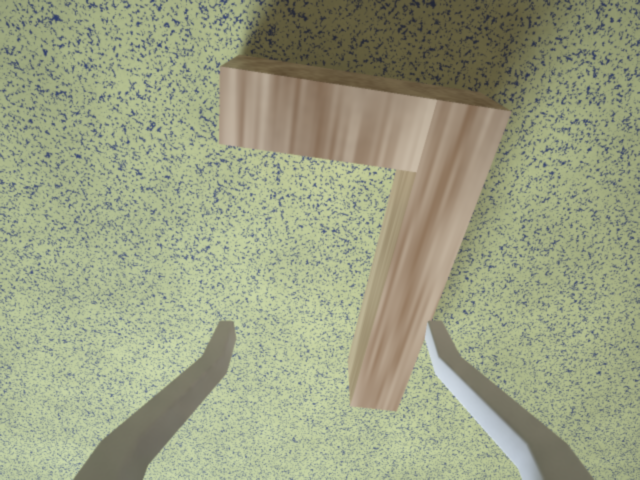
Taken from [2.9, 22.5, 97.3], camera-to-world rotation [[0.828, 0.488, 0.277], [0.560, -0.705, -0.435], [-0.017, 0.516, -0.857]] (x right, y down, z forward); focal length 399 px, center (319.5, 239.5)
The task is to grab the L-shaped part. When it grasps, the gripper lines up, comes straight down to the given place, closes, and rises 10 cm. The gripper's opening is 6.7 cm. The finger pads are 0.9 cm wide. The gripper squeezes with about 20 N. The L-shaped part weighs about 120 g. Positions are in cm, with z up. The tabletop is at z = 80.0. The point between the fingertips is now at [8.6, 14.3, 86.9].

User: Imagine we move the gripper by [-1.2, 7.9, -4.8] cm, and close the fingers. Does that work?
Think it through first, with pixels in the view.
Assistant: Open fingertips: [333, 90] and [520, 87]
Their height above the table: 2.1 cm
Way in: a finger hits the L-shaped part at [320, 83].
Answer: No

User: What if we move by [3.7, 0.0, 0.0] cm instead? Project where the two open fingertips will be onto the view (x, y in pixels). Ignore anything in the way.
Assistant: [321, 371] and [500, 372]
